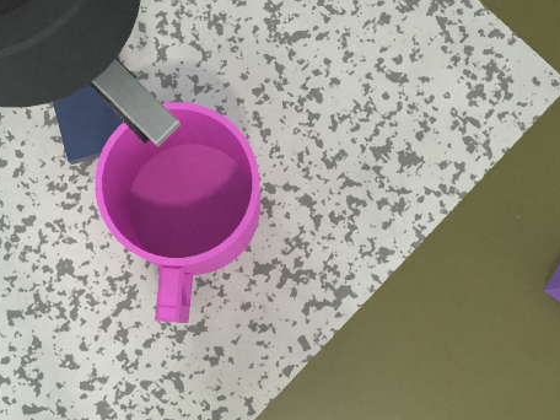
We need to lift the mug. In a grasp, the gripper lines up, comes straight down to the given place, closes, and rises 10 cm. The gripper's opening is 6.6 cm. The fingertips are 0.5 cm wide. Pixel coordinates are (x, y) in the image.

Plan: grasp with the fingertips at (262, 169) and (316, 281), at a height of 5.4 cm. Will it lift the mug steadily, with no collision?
No.
